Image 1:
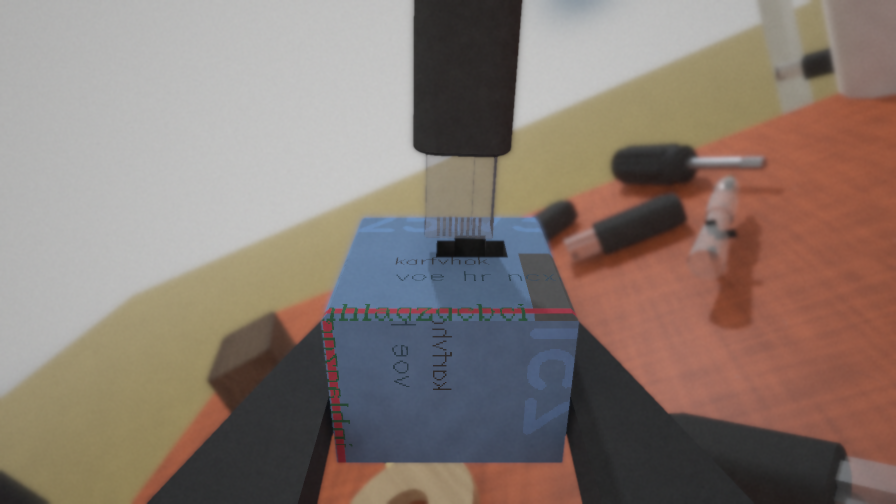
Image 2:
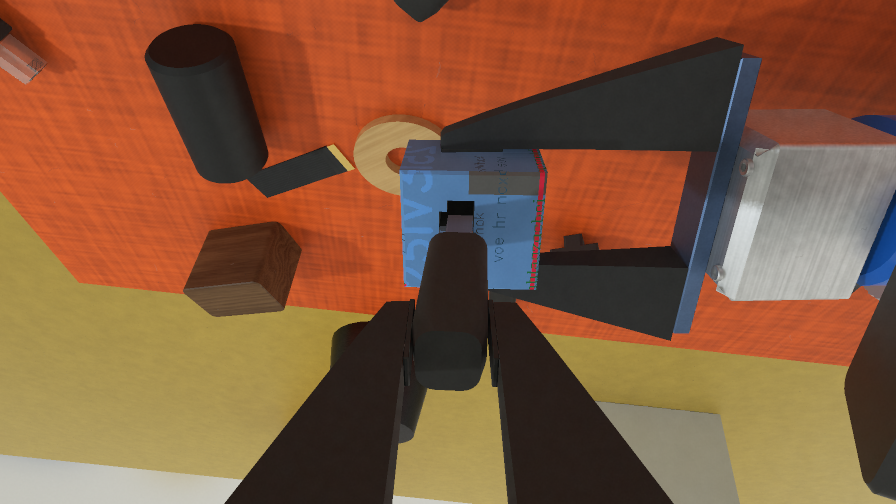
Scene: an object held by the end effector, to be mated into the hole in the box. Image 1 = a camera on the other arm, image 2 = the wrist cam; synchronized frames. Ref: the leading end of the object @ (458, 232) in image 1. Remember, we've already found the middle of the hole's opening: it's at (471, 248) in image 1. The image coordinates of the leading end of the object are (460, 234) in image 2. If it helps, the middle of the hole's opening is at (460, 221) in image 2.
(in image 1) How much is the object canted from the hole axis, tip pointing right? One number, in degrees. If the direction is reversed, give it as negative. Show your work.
Tip at (458, 232)
30 mm back along its center line: (465, 51)
If it were straight, that would be at (459, 51)
The difference has a component of 5.7 px right
At about 6.51 px/mm, that's 5.7 / 6.51 = 0.9 mm
Its tail end leans asin(0.9 / 30) = 2° that way, so its tip points left
So: -2

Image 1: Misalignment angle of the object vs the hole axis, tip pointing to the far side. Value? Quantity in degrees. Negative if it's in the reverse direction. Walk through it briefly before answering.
Tip at (458, 232)
30 mm back along its center line: (465, 51)
If it were straight, that would be at (459, 51)
The difference has a component of 0.5 px to the far side
At about 0.58 px/mm, that's 0.5 / 0.58 = 0.9 mm
Its tail end leans asin(0.9 / 30) = 2° that way, so its tip points to the near side
So: -2

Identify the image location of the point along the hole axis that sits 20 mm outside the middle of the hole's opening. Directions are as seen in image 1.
(473, 137)

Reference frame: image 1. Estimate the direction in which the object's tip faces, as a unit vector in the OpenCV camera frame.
[-0.03, 0.92, 0.39]

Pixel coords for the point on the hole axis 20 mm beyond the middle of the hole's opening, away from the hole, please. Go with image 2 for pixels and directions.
(459, 257)

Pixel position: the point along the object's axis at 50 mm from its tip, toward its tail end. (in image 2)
(449, 346)

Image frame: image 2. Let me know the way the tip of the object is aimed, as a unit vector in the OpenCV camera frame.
[0.06, -0.44, 0.89]

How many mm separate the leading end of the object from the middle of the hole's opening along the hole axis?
3.2 mm

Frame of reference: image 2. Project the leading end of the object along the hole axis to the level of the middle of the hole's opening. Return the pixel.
(460, 229)

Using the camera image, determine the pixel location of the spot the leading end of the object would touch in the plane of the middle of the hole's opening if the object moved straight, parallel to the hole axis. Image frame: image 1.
(458, 248)

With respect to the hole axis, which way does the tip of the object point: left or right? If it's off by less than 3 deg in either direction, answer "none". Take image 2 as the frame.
none

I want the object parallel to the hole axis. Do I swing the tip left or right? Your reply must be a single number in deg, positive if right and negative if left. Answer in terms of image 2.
-2
